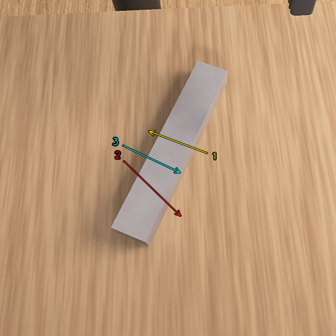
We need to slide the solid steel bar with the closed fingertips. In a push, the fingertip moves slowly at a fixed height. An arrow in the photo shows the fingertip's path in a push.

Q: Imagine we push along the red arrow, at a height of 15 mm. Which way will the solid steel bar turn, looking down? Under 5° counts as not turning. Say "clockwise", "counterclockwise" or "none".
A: counterclockwise
